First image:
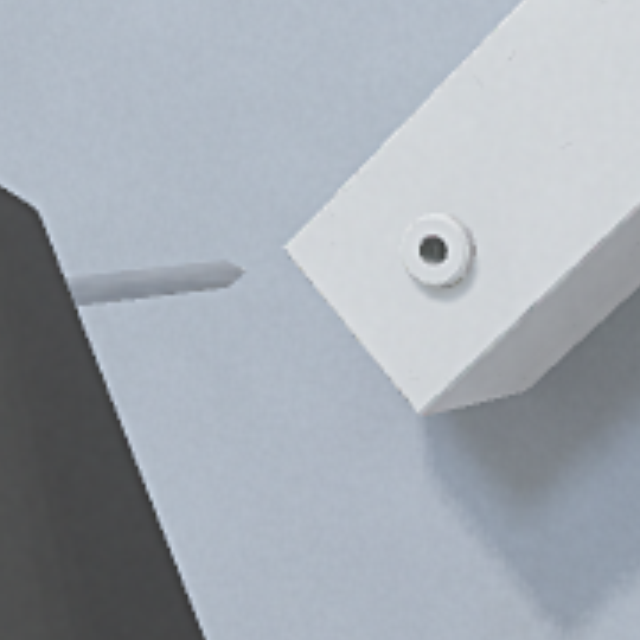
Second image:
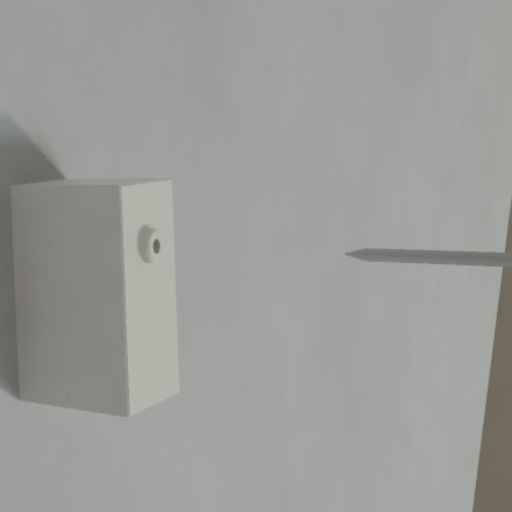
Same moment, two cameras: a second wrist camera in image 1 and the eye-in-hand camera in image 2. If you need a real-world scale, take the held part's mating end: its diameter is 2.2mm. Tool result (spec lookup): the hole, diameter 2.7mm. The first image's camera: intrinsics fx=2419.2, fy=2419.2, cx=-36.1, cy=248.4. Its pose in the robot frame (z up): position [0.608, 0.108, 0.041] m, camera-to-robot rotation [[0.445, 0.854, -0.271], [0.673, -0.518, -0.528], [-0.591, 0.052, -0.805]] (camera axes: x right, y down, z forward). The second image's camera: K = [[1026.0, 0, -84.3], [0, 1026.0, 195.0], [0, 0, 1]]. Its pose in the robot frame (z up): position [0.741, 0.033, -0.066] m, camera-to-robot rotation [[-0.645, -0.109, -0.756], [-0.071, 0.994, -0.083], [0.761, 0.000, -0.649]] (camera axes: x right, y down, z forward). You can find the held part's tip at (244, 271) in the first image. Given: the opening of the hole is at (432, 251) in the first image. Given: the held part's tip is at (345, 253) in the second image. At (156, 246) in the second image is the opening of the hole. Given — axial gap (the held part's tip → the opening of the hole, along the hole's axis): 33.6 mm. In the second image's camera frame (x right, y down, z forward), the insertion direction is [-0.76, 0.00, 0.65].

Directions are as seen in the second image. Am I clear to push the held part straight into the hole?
Yes. It's lined up and straight, so push it straight in.
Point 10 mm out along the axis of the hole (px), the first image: (381, 257)
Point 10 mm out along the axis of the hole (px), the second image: (208, 247)
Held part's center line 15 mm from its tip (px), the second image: (445, 257)
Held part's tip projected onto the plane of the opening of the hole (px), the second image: (157, 247)
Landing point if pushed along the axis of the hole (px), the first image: (433, 248)
